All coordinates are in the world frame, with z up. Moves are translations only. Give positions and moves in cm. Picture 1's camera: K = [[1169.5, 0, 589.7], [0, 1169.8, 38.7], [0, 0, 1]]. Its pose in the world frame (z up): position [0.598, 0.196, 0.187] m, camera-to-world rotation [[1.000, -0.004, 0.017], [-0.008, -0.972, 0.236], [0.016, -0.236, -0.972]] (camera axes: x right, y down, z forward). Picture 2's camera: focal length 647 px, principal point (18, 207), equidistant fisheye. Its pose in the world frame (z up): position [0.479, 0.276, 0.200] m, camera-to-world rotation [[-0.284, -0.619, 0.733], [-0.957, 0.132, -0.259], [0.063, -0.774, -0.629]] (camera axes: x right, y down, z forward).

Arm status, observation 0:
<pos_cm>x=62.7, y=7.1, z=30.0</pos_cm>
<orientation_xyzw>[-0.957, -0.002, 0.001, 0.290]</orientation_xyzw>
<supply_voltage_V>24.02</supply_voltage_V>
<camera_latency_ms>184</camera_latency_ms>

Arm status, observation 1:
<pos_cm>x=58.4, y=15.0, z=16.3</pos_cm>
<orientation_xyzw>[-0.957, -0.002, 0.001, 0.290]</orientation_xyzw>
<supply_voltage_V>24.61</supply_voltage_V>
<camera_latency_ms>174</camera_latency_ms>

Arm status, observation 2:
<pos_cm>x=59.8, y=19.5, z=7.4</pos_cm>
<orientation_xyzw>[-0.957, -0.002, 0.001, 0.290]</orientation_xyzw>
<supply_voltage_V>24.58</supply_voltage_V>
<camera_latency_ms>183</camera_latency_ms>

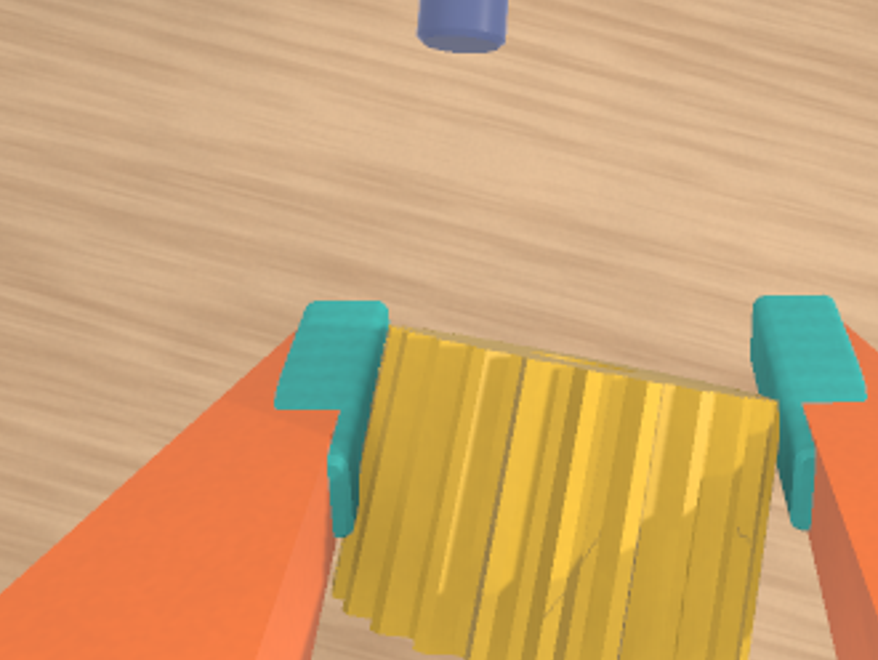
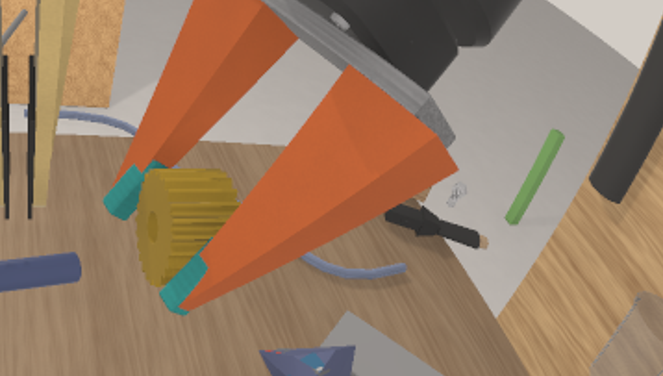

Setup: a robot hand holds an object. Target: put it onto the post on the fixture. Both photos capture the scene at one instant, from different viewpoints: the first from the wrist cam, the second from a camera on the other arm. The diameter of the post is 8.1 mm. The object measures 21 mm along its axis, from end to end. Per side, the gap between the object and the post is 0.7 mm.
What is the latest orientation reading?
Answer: [-0.957, -0.002, 0.001, 0.290]
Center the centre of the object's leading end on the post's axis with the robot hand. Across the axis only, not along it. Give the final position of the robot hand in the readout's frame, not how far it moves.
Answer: x=58.5, y=19.6, z=7.5
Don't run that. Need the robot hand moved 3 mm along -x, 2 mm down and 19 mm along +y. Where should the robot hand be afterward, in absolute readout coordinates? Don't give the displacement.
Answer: x=59.5, y=21.4, z=7.2
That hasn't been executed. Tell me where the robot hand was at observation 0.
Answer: x=62.7, y=7.1, z=30.0
